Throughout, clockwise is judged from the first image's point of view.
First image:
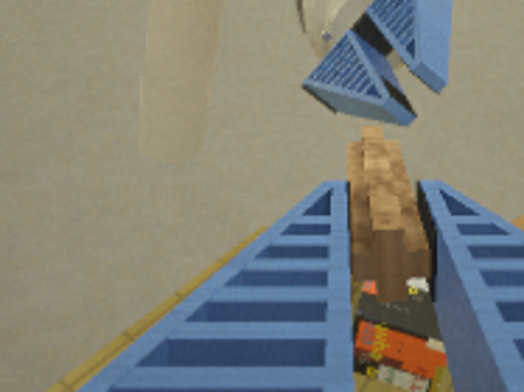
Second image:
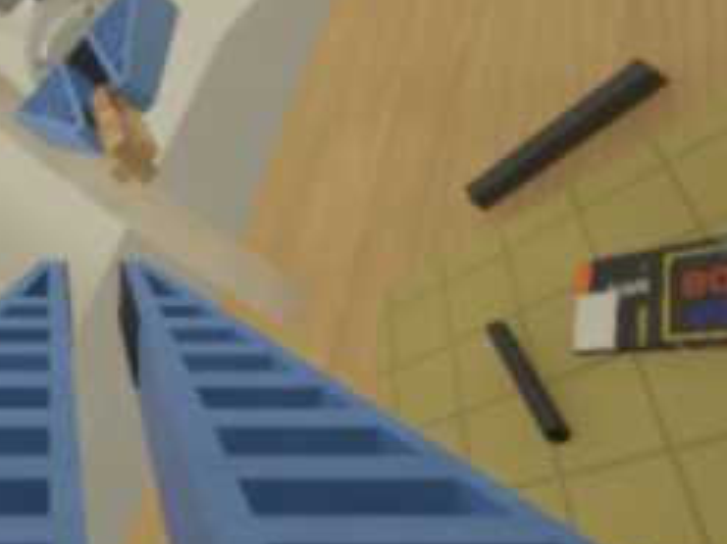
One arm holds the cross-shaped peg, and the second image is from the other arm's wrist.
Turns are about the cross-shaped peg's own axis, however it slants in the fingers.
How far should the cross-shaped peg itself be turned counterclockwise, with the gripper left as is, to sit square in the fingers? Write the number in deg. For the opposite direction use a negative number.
-4
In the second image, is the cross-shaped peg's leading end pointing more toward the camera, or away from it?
toward
